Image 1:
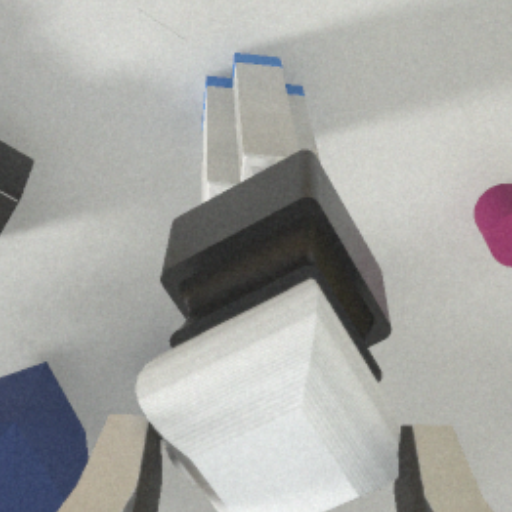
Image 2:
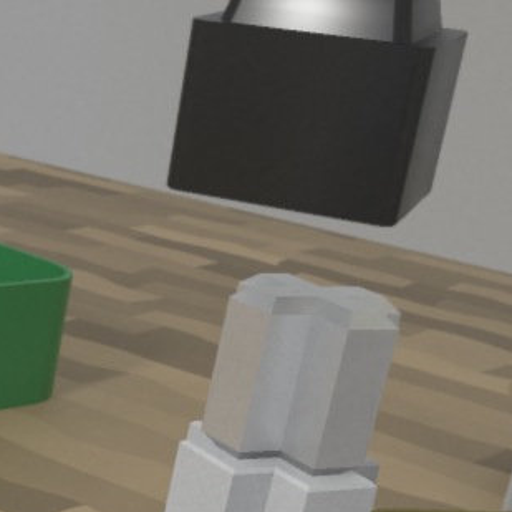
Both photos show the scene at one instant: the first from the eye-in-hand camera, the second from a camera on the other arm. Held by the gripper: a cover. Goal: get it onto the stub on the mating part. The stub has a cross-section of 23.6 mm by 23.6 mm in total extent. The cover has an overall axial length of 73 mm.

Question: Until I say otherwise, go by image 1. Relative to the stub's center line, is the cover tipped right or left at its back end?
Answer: Left

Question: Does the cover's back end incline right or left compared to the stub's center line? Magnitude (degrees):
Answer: Left, 3.5 degrees

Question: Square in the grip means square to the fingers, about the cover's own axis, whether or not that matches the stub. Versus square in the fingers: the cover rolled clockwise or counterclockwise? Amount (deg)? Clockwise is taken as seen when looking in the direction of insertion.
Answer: Counterclockwise, 31.8 degrees

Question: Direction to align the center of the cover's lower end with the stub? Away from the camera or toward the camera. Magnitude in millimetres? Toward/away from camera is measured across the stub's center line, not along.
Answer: Away, 7.9 mm

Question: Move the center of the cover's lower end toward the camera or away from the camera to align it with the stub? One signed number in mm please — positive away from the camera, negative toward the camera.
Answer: +7.9
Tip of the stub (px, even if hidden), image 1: (270, 259)
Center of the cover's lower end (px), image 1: (277, 250)
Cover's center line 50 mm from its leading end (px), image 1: (276, 388)
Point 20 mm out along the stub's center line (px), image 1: (275, 304)
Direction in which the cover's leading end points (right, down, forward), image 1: [0.01, -0.55, 0.84]
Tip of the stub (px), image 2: (319, 291)
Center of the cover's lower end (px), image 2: (301, 189)
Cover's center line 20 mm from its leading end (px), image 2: (329, 45)
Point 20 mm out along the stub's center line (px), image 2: (353, 149)
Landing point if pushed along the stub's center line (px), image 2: (281, 276)
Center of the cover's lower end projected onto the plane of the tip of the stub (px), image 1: (274, 224)

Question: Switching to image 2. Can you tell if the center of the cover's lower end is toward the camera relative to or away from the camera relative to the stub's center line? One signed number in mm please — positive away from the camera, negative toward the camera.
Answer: +5.8

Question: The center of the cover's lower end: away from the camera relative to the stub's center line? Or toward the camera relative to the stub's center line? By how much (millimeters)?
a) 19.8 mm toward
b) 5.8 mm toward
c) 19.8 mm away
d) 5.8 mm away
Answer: d
